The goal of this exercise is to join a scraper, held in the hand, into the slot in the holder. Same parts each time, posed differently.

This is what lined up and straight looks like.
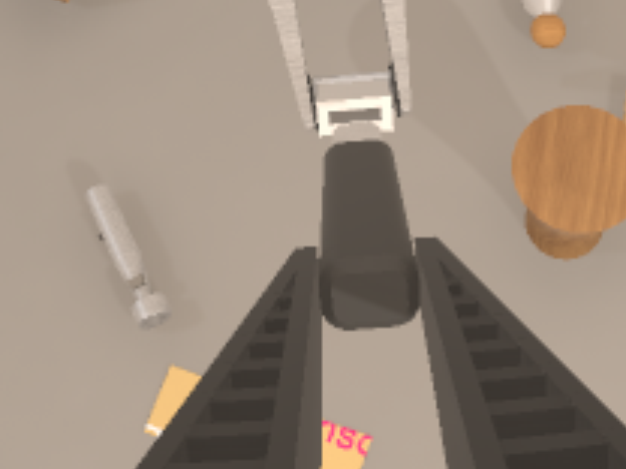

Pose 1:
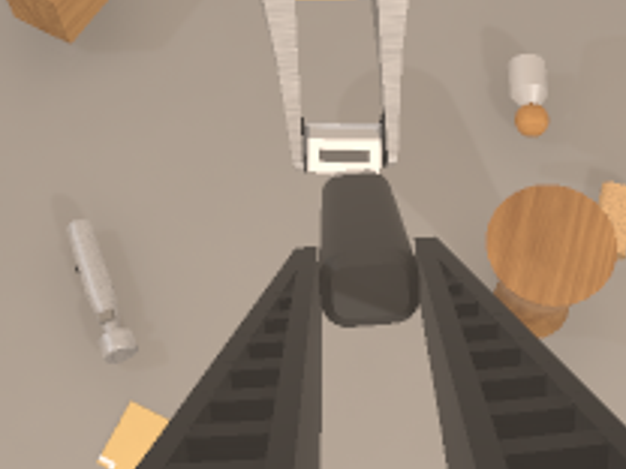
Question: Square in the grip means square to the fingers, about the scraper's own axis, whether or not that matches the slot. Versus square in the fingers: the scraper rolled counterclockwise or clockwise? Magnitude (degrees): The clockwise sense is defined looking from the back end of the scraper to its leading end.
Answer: 0 deg
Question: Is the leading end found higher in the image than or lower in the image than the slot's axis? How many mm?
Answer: Lower, 1 mm
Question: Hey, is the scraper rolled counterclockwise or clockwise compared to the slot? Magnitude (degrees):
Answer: Counterclockwise, 7 deg
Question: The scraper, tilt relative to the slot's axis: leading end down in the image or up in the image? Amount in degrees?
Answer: 0 deg
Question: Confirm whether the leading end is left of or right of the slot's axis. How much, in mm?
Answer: Right, 2 mm
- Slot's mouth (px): (344, 156)
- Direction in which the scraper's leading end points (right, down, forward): [0.00, -0.15, 0.99]
